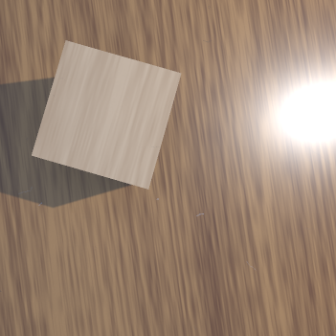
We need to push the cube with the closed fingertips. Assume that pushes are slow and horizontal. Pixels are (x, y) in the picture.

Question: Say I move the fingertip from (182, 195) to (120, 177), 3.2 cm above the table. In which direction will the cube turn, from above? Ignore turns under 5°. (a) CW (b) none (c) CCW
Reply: a

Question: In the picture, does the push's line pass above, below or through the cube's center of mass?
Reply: Below it

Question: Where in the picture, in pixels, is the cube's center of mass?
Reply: (106, 122)

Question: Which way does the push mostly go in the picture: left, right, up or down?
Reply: left
